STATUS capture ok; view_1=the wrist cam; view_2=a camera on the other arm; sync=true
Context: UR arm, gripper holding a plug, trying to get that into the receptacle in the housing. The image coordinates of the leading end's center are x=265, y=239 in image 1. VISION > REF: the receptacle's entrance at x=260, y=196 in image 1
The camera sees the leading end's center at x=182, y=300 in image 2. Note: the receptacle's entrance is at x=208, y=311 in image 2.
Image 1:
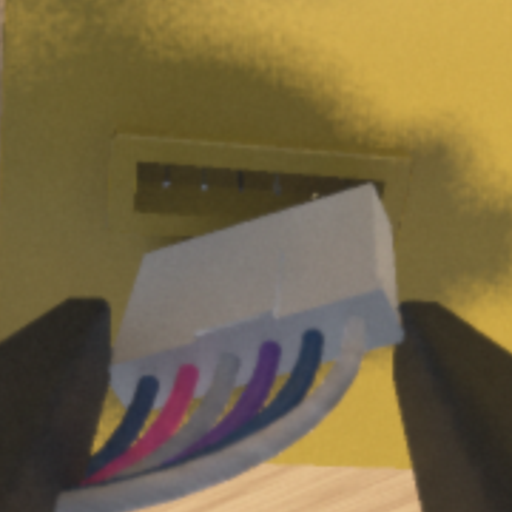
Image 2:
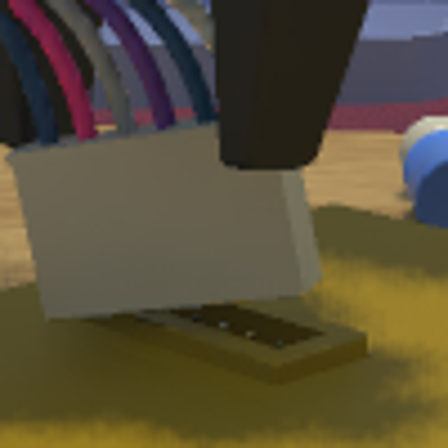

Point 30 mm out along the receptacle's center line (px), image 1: x=274, y=320
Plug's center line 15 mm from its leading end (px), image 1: x=256, y=304
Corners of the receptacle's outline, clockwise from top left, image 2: x=99, y=291, x=147, y=278, x=327, y=333, x=277, y=349
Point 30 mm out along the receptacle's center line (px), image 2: x=198, y=105
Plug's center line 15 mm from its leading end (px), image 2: x=160, y=197
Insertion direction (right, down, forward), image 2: [0.06, 0.97, 0.22]
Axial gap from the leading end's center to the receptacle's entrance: 3.2 mm
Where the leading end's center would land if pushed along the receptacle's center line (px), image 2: x=183, y=322
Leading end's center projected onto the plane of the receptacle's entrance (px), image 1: x=264, y=228

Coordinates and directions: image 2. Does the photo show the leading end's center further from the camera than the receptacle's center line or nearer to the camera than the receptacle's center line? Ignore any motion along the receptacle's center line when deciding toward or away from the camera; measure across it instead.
Nearer

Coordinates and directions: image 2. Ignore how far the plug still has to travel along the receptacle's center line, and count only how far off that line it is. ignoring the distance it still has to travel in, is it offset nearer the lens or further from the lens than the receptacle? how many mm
nearer the lens, 4.7 mm

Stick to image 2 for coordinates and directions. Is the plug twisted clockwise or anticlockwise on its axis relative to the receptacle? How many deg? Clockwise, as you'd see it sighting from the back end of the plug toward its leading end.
31° anticlockwise

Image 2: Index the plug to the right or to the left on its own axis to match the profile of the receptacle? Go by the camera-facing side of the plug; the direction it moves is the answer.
Left

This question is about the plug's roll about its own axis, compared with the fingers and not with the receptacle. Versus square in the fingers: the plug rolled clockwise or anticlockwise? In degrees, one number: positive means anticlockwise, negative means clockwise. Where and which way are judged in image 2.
24

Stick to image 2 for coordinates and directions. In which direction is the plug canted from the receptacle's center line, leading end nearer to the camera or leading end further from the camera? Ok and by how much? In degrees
3° nearer

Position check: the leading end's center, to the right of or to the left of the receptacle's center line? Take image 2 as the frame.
Left

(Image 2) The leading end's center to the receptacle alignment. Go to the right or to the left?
Right

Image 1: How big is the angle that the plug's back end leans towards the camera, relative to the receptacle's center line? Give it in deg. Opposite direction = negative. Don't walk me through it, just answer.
-3

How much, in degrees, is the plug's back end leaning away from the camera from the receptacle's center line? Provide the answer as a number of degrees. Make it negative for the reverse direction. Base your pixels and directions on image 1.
3

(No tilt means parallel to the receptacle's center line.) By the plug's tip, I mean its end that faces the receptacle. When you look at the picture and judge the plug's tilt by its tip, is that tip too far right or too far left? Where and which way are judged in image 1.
The tip is too far right.

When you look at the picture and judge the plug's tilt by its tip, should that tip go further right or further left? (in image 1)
The tip should go further left.

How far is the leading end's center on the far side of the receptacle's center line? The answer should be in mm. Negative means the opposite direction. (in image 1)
5.9
